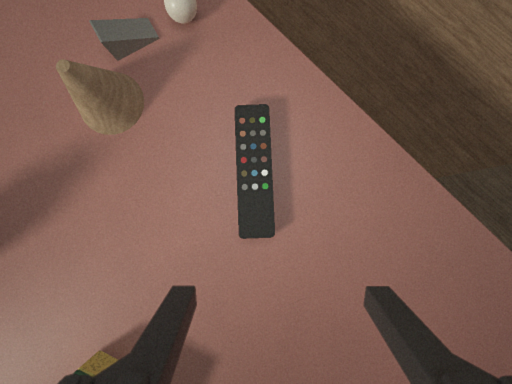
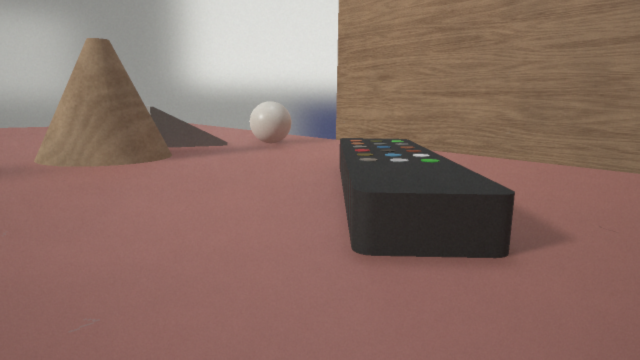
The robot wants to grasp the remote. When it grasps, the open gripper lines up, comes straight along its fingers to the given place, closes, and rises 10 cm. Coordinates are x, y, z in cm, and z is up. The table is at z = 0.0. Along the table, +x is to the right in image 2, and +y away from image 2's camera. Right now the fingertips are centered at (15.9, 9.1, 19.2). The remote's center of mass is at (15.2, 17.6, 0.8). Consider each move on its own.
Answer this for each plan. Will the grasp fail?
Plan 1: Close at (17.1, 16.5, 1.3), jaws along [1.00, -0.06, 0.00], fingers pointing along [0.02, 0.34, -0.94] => Yes.
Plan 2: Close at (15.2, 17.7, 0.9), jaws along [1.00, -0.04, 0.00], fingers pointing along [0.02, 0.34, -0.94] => No.
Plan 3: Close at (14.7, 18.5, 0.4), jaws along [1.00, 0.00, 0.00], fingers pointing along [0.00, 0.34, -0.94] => No.
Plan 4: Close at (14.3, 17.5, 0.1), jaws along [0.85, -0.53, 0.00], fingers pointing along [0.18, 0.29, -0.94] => Yes.
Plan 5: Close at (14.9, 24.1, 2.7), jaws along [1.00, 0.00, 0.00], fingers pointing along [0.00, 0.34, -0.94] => Yes.
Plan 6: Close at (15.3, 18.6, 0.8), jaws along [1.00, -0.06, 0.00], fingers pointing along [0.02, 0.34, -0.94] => No.
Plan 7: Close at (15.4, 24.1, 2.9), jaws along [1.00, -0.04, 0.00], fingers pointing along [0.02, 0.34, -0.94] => Yes.
